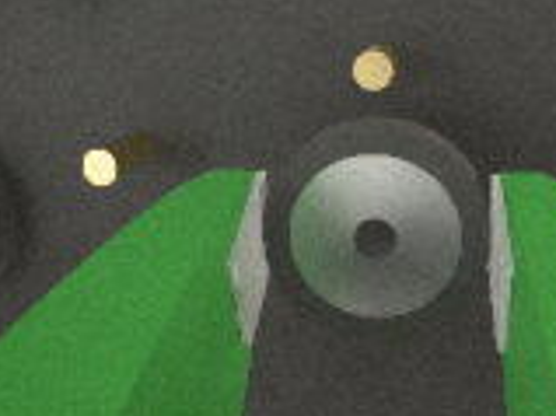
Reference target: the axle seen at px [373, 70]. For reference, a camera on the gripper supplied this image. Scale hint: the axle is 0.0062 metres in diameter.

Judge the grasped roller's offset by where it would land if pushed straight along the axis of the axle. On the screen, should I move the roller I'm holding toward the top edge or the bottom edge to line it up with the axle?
top
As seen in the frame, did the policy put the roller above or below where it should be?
Below
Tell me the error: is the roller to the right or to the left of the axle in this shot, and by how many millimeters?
To the right, 1.2 millimeters
